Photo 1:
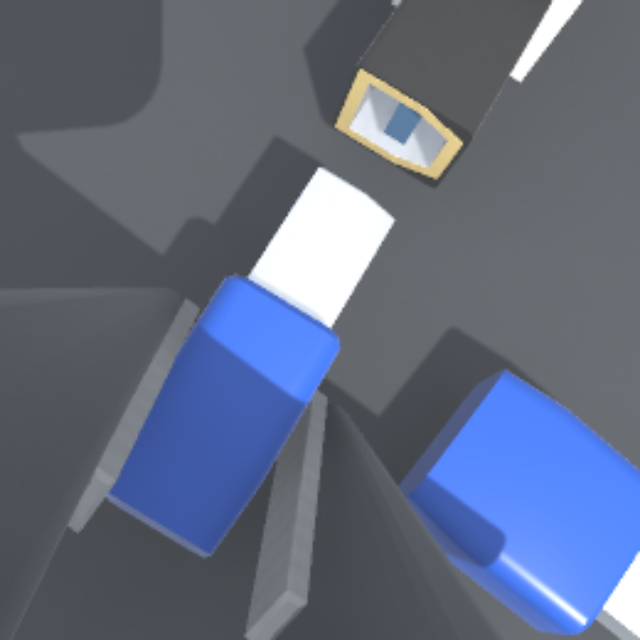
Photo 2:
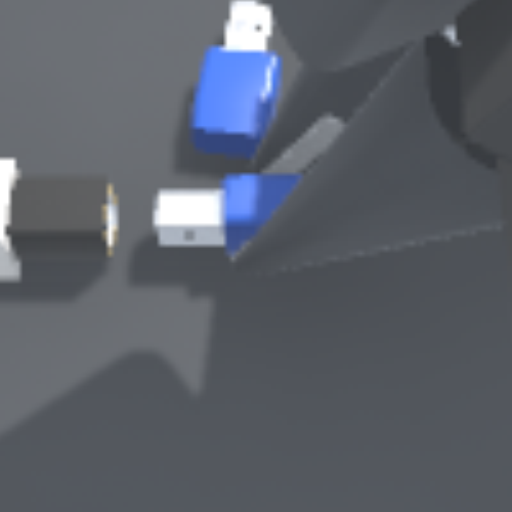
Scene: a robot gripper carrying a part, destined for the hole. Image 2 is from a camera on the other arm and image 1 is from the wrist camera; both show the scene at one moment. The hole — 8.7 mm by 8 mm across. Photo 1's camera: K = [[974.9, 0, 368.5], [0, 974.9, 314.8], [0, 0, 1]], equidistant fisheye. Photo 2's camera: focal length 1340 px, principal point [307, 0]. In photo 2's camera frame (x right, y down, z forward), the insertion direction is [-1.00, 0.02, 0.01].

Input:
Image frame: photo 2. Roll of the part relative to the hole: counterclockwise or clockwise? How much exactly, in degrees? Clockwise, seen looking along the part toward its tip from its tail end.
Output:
0°
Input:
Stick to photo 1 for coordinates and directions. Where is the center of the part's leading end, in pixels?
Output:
[350, 206]
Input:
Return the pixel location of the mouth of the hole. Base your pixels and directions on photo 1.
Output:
[398, 130]
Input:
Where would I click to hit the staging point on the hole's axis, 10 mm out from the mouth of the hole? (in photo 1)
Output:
[341, 220]
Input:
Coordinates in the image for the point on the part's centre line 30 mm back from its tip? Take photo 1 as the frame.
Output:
[156, 524]
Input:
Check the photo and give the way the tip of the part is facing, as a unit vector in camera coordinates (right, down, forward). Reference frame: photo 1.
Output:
[0.47, -0.82, 0.33]
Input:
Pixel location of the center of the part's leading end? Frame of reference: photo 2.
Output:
[158, 217]
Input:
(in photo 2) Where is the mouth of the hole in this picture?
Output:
[110, 218]
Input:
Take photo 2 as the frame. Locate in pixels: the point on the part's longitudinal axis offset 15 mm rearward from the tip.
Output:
[242, 215]
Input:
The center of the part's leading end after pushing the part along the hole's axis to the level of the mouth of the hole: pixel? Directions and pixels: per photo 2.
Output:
[110, 218]
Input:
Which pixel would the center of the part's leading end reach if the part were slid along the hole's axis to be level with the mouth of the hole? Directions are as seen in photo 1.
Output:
[398, 130]
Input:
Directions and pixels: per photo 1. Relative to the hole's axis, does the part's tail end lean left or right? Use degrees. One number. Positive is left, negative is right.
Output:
0
